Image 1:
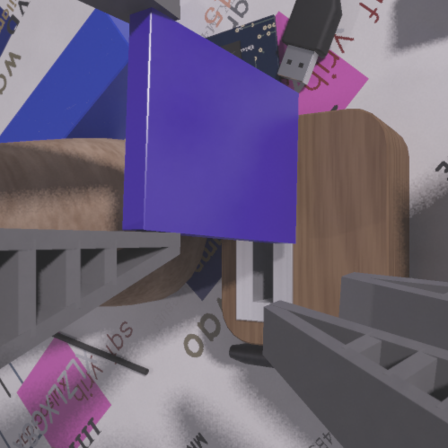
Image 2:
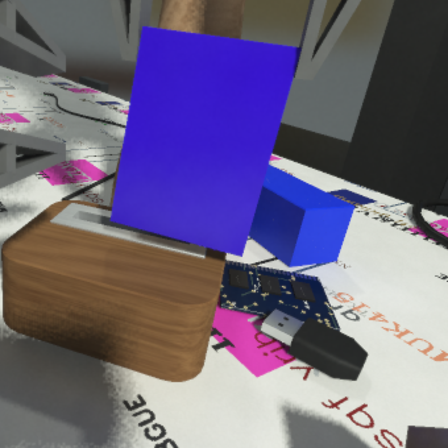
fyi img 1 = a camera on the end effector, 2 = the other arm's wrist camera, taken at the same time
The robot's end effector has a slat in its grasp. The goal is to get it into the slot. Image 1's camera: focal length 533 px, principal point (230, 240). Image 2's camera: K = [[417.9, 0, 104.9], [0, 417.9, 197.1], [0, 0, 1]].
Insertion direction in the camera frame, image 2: [-0.08, 0.92, 0.38]
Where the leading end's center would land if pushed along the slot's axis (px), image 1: (296, 171)
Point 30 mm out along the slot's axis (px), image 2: (138, 156)
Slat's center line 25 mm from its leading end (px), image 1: (245, 155)
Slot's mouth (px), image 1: (262, 230)
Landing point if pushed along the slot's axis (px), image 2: (172, 251)
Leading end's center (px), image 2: (174, 235)
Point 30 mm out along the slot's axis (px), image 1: (217, 229)

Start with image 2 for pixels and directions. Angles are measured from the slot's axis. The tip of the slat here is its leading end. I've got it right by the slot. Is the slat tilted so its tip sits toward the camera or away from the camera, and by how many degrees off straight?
Tip toward the camera, 4.4°

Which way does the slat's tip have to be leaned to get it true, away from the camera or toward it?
Away
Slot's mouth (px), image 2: (131, 226)
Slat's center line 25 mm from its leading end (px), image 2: (189, 169)

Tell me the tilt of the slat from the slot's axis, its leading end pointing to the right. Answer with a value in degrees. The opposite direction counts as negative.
-3.6

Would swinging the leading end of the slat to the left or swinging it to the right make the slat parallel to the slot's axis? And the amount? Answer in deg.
3.6° right

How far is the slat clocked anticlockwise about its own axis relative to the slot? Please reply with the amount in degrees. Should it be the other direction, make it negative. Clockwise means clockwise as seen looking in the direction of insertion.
0.0

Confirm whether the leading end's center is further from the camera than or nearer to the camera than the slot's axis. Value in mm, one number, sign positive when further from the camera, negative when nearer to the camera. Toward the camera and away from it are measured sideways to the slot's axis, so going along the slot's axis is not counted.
-16

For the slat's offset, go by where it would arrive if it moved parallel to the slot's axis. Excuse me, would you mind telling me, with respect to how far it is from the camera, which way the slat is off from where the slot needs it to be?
Too near the camera
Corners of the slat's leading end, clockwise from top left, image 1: (280, 96), (299, 93), (295, 243), (277, 243)
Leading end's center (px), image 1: (288, 169)
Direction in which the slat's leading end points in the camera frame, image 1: [0.57, 0.05, 0.82]

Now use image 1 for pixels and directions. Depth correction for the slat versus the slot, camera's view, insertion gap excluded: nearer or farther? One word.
farther
